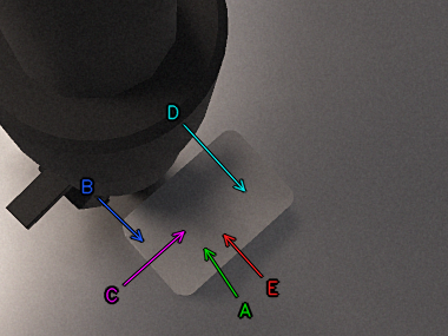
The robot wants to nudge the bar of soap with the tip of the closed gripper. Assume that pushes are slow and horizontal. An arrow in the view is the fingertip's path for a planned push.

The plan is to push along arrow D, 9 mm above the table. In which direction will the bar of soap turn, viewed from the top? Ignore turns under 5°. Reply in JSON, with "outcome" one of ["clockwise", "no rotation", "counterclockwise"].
{"outcome": "clockwise"}
